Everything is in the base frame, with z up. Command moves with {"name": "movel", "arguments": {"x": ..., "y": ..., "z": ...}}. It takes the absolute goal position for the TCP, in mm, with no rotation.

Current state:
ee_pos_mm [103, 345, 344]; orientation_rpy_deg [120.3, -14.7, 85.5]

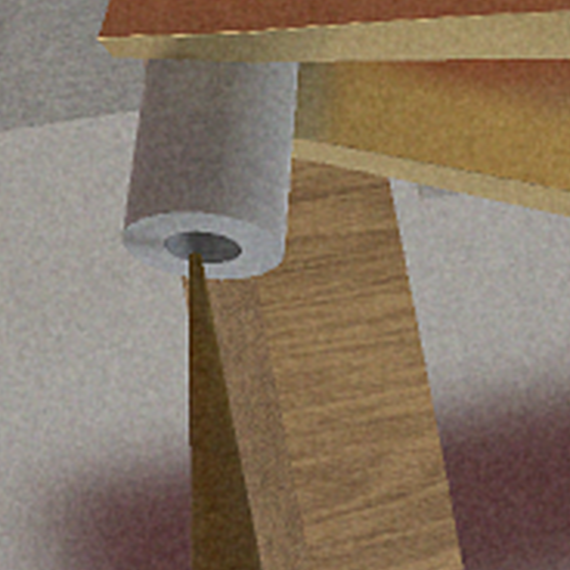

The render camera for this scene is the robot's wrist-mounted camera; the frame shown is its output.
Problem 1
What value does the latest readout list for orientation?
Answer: [120.3, -14.7, 85.5]
